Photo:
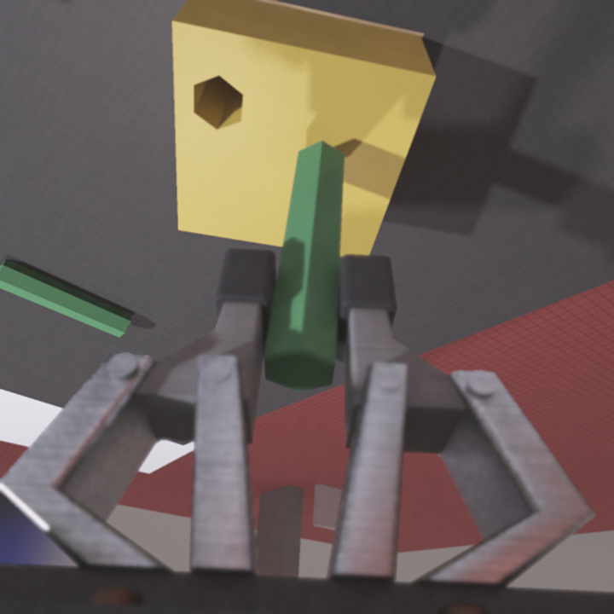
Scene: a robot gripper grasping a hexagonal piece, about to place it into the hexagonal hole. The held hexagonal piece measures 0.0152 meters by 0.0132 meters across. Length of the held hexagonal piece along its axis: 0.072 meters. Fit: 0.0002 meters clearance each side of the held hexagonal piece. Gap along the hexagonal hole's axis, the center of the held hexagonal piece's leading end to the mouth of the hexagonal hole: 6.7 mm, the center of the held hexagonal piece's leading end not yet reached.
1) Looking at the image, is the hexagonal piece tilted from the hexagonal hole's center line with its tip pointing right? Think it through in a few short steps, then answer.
Tip at (320, 163)
50 mm back along its center line: (307, 289)
If it were straight, that would be at (317, 285)
The difference has a component of 8.1 px left
At about 4.53 px/mm, that's 8.1 / 4.53 = 1.8 mm
Its back end leans asin(1.8 / 50) = 2° that way, so its tip points right
Answer: Yes
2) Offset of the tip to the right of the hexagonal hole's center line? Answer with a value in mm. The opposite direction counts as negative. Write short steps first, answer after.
Tip at (320, 163), hexagonal hole at (218, 103)
Gap along the axis ≈ 6.7 mm
Pushed straight in, it lands at (321, 151)
Its miss has a component of 109.9 px right
Scale that way ≈ 3.5 px/mm
Offset = 109.9 / 3.5 = 31.4 mm
Answer: +31.4
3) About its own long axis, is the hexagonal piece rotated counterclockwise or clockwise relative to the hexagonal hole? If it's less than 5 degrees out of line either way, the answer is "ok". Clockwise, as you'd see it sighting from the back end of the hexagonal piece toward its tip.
Counterclockwise
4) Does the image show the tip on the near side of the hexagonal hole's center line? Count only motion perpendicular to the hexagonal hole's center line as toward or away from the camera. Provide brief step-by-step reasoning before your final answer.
Tip at (320, 163), hexagonal hole at (218, 103)
Gap along the axis ≈ 6.7 mm
Pushed straight in, it lands at (321, 151)
Its miss has a component of 23.3 px to the far side
Scale that way ≈ 3.28 px/mm
Offset = 23.3 / 3.28 = 7.1 mm
Answer: No
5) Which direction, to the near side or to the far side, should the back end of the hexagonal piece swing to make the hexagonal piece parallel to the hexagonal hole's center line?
Near side
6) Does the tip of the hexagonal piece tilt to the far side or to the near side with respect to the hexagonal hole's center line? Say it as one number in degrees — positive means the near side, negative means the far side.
+2
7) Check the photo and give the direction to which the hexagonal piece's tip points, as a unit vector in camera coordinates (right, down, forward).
[0.08, -0.76, 0.65]
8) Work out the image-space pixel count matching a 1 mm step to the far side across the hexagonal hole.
3.5
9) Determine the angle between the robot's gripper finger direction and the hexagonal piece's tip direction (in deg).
3
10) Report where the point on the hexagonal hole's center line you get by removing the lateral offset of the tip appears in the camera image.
(214, 114)
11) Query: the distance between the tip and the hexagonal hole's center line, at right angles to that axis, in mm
32.2
